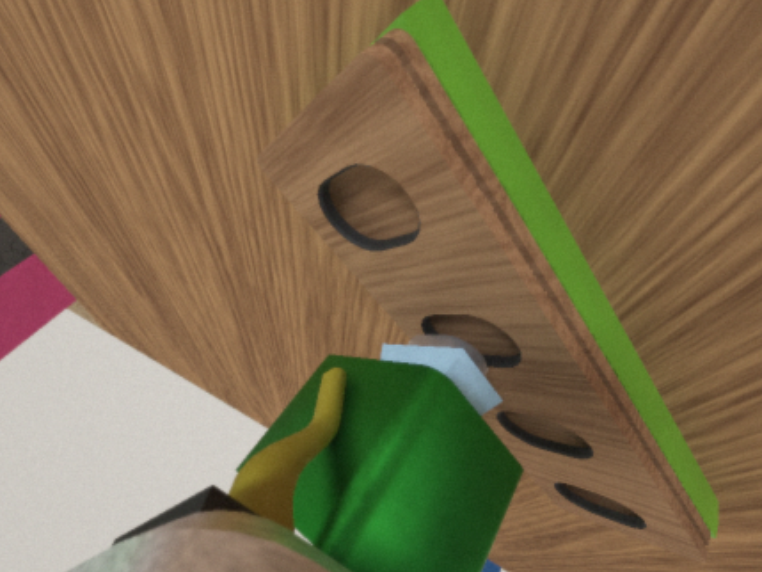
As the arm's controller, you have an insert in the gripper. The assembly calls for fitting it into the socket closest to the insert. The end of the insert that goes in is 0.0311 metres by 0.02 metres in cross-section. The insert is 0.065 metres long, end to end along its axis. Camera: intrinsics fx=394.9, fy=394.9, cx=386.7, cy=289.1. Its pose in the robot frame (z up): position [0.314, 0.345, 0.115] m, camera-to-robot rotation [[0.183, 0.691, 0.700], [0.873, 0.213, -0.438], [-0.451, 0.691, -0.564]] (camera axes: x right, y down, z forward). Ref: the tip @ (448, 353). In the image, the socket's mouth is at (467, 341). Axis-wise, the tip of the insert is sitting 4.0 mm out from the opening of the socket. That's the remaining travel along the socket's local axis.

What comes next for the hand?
Shift the insert 3.4 mm right and 7.1 mm towards the camera. Then slide it straight in.
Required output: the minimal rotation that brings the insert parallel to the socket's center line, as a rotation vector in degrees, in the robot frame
[0, 2, 0]
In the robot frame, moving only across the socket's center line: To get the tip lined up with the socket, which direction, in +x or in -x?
-x
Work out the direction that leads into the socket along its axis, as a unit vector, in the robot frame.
[-0.07, 0.11, -0.99]
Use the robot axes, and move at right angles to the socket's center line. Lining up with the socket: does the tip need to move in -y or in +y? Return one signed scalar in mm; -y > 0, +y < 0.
-5.5
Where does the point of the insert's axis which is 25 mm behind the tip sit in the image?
(409, 415)
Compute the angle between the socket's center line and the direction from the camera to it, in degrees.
62.2
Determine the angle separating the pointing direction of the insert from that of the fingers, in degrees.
40.9
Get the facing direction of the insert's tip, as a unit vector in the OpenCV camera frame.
[0.55, -0.69, 0.48]
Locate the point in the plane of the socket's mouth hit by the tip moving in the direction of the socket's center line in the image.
(453, 344)
